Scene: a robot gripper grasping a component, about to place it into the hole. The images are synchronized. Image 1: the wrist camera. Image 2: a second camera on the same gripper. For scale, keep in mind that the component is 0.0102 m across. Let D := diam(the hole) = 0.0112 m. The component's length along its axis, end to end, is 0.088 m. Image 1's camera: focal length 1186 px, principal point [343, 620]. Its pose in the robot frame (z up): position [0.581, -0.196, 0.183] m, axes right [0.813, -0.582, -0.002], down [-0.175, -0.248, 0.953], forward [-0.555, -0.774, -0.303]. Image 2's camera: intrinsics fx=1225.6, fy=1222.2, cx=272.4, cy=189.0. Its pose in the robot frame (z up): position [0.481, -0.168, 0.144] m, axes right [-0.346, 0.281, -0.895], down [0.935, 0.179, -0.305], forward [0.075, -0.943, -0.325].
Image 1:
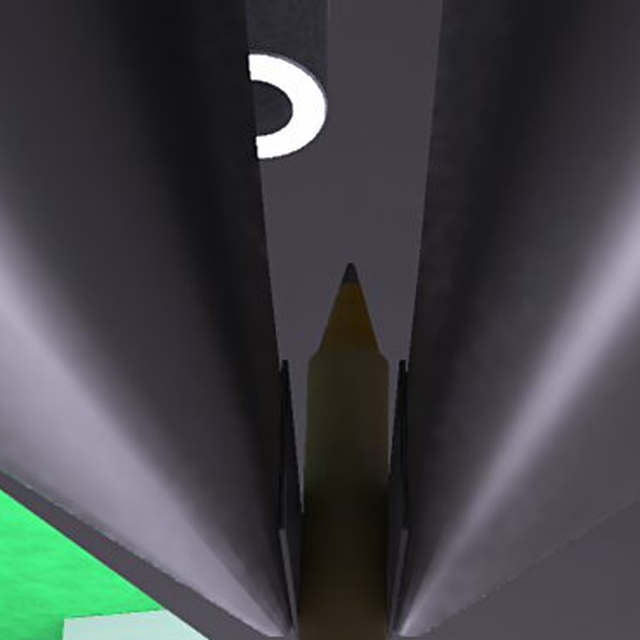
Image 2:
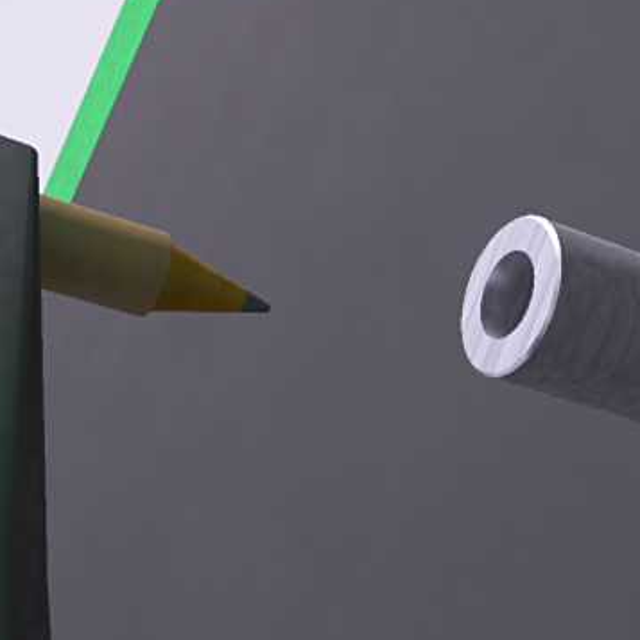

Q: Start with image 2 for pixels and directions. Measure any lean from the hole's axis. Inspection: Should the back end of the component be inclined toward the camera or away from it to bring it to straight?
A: The back end should be inclined 2° away from the camera.
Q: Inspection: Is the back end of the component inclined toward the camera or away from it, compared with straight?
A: The back end is inclined 2° toward the camera.
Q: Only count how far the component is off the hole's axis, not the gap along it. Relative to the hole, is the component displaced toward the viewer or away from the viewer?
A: Away from the viewer
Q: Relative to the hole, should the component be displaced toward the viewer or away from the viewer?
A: Toward the viewer
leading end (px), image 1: [350, 265]
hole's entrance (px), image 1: [253, 108]
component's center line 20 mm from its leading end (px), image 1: [347, 402]
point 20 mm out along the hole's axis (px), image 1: [249, 234]
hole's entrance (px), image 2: [506, 294]
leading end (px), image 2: [268, 309]
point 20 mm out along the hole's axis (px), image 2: [361, 246]
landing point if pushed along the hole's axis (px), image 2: [449, 363]
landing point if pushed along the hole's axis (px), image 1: [350, 103]
